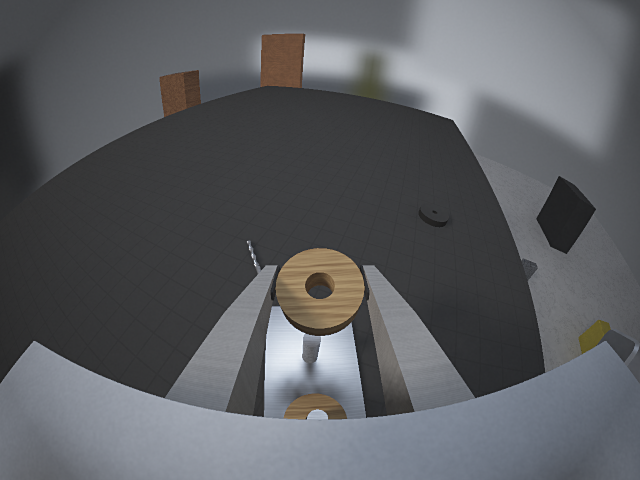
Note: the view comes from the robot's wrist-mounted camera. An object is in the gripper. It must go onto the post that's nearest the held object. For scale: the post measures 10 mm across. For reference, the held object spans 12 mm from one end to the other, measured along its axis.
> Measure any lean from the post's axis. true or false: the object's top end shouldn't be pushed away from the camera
false
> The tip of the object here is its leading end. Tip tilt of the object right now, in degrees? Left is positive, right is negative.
-4°
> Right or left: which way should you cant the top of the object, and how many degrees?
Right, 4 degrees
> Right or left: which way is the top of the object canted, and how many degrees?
Left, 4 degrees
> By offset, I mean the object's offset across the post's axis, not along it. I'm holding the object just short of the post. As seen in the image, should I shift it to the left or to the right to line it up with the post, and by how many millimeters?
To the left, 1.2 mm
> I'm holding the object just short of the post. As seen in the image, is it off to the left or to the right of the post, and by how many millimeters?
To the right, 1.2 mm
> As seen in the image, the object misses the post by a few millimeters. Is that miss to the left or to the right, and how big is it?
To the right, 1.2 mm
